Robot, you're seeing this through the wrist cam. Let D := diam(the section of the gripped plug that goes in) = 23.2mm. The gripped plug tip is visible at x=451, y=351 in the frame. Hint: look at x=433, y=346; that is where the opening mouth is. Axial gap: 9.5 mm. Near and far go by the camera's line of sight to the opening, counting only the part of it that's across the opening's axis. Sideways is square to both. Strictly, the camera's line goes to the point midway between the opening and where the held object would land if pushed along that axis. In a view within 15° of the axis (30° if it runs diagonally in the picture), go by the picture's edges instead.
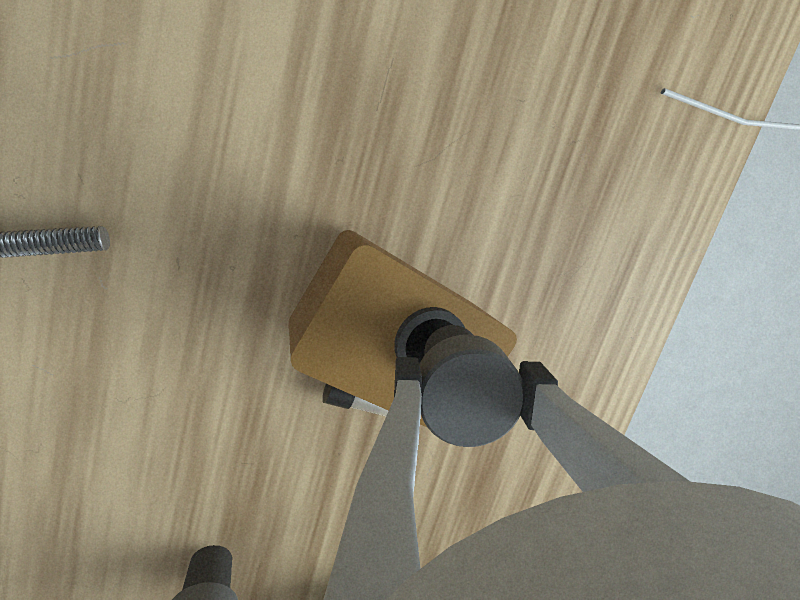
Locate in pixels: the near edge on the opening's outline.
x=415, y=326

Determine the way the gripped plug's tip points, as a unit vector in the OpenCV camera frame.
[-0.04, -0.24, 0.97]

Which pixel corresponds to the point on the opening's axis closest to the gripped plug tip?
x=441, y=355

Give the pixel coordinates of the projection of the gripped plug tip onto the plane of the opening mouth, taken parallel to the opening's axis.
x=443, y=342

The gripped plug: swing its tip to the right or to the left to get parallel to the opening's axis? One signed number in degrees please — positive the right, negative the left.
-8.0

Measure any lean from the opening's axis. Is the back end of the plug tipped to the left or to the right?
left

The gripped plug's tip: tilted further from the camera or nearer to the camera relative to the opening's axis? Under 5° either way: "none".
further

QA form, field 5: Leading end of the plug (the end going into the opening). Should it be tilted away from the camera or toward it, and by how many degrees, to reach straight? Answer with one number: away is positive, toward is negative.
-10.7°
